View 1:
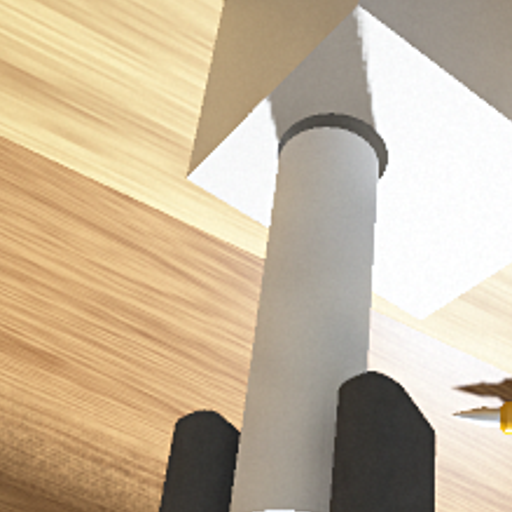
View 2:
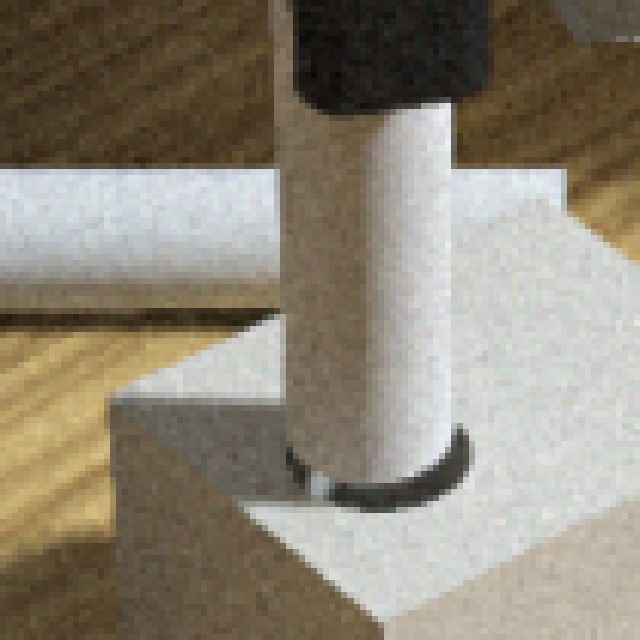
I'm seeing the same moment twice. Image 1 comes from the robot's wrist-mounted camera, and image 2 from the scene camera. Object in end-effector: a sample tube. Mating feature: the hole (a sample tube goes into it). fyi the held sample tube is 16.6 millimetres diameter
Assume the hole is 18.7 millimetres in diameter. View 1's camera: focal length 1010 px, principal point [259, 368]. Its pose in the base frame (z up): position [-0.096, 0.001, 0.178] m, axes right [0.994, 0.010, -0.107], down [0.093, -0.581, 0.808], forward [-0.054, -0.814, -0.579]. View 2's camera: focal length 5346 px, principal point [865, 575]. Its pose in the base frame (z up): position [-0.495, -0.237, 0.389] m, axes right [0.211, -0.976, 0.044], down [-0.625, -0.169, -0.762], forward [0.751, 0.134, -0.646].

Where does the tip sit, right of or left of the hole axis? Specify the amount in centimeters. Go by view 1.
Left, 0.1 cm
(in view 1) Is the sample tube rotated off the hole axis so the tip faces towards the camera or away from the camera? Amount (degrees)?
0.0 degrees
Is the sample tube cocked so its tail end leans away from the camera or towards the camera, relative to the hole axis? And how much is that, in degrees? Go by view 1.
0.0 degrees
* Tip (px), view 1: [328, 162]
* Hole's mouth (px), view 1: [332, 157]
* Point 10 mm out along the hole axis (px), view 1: [328, 200]
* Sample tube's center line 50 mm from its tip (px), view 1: [304, 416]
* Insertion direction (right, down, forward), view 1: [0.11, -0.81, 0.58]
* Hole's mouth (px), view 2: [379, 453]
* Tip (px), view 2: [369, 438]
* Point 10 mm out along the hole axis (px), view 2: [378, 376]
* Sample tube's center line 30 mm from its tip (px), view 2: [364, 197]
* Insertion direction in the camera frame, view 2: [-0.04, 0.76, 0.65]
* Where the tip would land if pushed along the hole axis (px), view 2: [369, 455]
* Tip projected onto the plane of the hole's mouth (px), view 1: [329, 153]
